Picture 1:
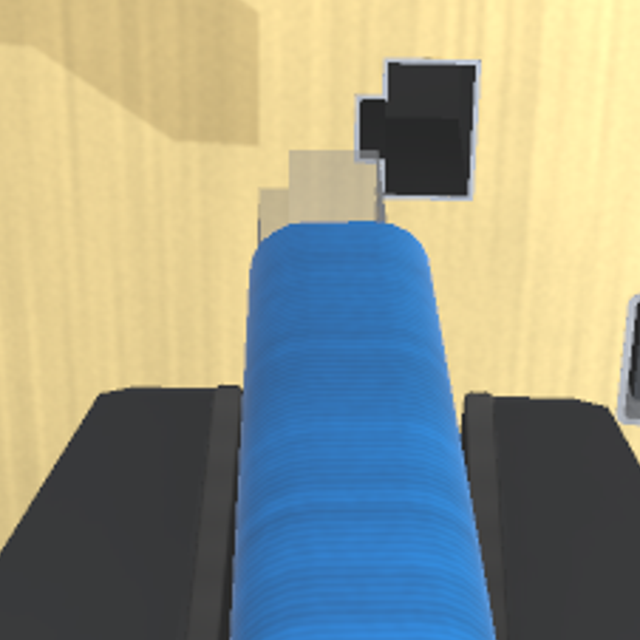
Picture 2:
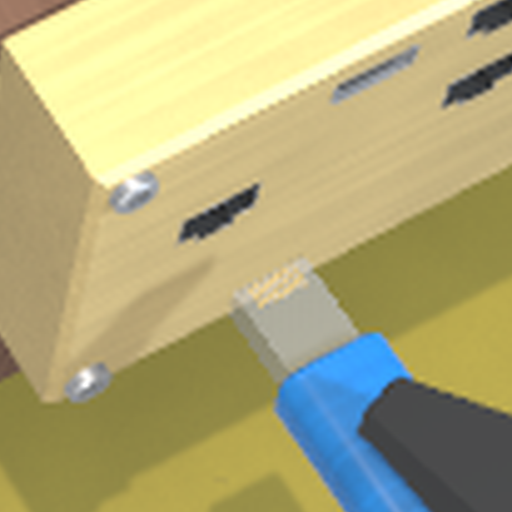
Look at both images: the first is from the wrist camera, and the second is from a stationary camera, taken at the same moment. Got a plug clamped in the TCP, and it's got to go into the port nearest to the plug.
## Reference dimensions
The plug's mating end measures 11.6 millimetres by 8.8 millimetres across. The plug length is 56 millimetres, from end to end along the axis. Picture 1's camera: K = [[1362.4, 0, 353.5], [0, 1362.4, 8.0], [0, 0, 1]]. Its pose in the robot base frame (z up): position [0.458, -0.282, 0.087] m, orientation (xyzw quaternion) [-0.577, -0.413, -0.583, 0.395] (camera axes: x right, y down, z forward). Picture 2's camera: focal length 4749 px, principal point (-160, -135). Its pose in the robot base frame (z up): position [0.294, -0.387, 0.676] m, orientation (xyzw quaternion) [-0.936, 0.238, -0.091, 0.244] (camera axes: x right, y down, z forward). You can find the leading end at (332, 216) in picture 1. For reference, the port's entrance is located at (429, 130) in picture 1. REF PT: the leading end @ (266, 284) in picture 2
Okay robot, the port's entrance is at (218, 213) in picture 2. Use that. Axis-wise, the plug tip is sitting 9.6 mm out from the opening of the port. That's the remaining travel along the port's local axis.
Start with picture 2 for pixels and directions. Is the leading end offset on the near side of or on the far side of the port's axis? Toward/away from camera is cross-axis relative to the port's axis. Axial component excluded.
far side
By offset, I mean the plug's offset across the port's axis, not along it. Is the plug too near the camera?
No
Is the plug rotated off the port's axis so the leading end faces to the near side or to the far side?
far side
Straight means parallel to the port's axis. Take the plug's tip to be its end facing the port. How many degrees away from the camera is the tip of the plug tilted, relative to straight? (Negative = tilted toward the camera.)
3°
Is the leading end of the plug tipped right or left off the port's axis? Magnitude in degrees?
1° left
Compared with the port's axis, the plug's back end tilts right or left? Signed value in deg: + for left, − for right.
-1
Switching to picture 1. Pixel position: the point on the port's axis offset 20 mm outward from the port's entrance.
(439, 260)
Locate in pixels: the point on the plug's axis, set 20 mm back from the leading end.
(341, 376)
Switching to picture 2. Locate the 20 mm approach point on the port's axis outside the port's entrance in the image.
(298, 330)
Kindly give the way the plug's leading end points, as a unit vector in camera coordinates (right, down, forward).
[-0.50, -0.73, 0.46]
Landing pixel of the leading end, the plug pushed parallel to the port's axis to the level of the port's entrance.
(228, 229)
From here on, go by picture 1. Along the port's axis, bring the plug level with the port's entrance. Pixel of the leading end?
(335, 157)
